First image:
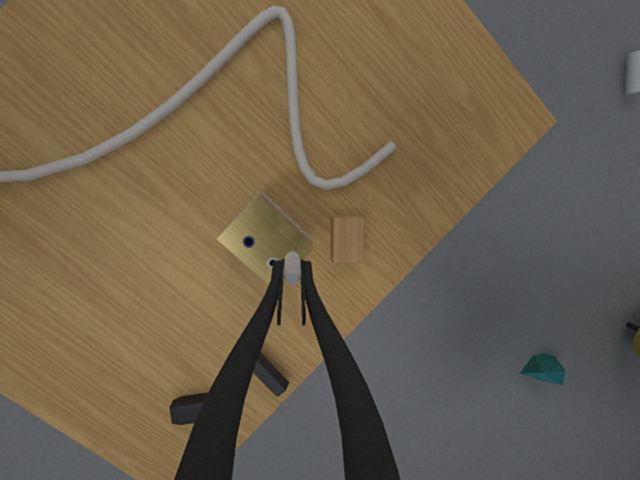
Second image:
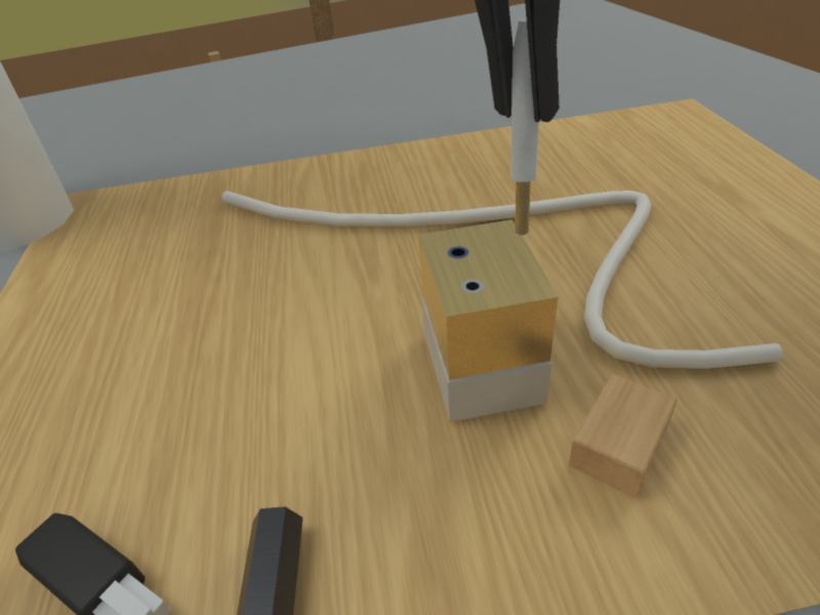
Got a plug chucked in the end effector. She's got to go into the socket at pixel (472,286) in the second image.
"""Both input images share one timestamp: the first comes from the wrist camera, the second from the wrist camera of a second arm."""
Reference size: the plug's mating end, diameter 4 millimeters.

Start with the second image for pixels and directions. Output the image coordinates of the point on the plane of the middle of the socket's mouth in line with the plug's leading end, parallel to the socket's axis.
[518, 279]
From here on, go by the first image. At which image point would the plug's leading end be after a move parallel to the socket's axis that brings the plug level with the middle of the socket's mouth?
[291, 246]
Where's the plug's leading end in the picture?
[292, 252]
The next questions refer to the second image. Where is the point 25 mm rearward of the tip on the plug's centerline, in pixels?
[524, 152]
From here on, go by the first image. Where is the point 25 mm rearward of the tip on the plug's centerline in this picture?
[292, 261]
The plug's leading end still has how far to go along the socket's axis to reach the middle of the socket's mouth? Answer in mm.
18 mm
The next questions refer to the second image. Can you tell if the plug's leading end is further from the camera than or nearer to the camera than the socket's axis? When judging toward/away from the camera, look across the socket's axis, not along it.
Further
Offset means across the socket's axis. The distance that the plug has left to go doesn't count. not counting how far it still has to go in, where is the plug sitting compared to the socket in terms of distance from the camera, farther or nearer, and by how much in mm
farther, 4 mm
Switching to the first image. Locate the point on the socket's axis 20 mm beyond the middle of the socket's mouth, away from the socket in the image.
[272, 272]
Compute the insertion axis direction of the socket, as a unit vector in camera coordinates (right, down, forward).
[-0.12, -0.17, 0.98]
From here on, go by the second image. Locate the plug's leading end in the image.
[521, 233]
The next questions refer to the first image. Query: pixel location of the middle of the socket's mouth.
[272, 263]
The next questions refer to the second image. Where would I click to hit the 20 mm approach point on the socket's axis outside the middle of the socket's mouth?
[472, 232]
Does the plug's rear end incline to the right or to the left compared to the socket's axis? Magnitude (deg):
Left, 1°
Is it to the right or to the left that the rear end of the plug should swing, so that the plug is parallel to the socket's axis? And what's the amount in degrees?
Right, 1°
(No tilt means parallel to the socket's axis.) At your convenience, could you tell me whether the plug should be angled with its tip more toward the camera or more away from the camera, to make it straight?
Away
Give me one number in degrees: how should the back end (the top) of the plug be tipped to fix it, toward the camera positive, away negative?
+3°
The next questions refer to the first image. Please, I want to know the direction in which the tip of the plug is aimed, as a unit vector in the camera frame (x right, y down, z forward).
[-0.08, -0.14, 0.99]
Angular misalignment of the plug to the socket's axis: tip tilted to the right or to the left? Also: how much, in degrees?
Right, 3°
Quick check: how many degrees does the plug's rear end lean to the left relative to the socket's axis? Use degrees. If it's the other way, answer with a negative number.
+3
